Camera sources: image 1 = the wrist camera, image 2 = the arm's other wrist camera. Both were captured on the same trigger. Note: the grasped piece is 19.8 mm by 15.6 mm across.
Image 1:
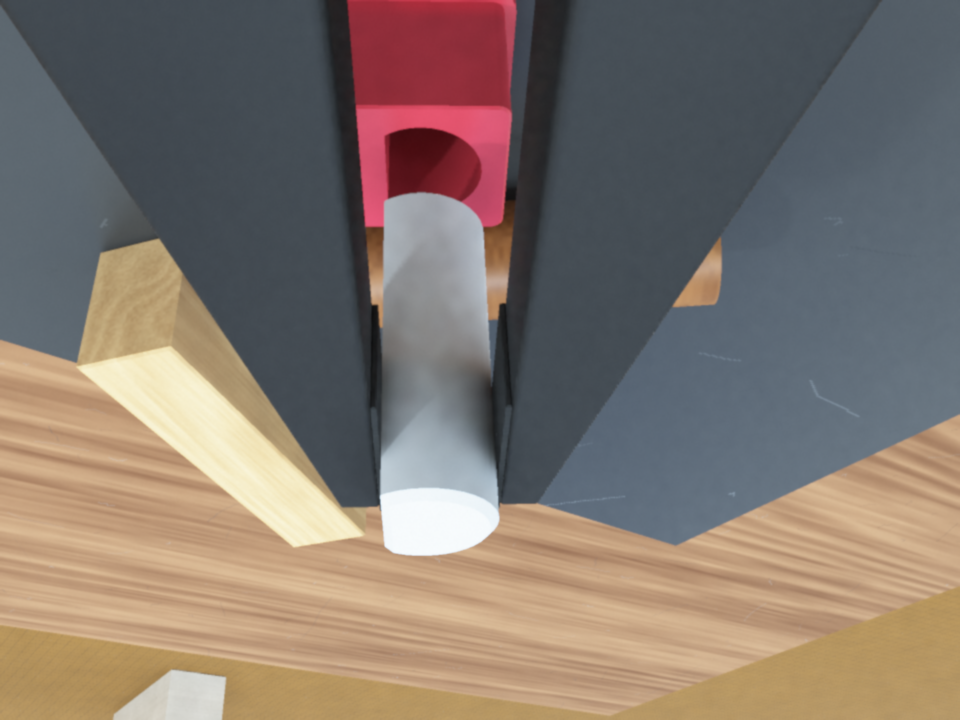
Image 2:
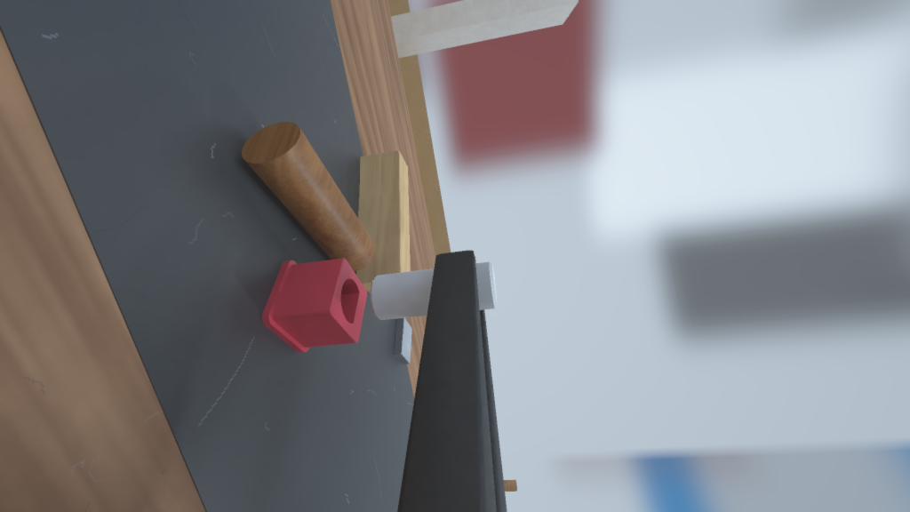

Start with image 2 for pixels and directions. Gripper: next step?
It's lined up and straight, so push it straight in.
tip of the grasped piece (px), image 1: [421, 229]
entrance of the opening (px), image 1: [421, 171]
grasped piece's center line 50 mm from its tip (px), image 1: [425, 514]
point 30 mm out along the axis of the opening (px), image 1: [421, 318]
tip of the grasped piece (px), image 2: [377, 297]
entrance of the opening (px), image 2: [351, 300]
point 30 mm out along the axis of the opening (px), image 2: [415, 293]
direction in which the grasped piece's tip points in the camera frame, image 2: [-0.98, 0.12, 0.15]
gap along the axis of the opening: 12.5 mm
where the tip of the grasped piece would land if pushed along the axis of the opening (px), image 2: [351, 300]
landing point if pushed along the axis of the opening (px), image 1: [421, 171]
